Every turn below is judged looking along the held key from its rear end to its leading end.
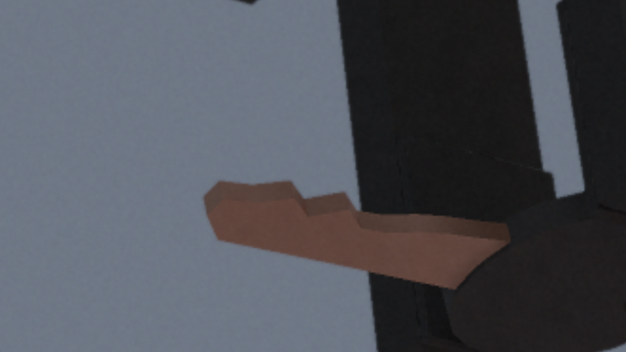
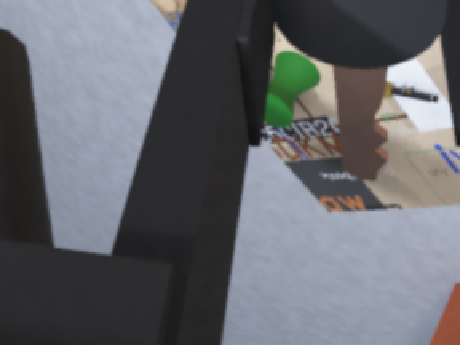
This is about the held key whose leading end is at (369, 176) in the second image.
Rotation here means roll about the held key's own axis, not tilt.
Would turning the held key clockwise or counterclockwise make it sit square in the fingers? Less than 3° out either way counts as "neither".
counterclockwise
